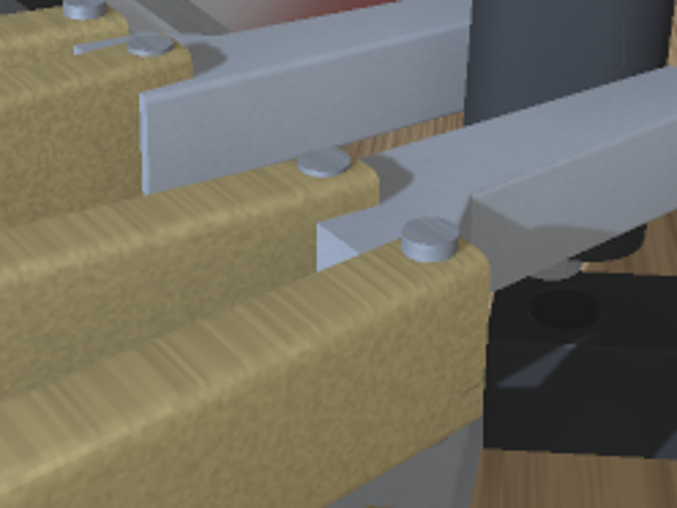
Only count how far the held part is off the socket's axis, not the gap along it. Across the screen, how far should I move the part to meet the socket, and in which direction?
2.5 mm to the right
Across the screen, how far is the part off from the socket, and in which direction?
2.5 mm to the left
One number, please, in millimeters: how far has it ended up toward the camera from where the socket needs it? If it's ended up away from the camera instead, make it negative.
+7.9 mm
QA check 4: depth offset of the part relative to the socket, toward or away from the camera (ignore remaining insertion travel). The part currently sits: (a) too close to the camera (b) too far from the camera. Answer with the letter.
a
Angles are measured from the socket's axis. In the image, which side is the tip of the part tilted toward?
Left
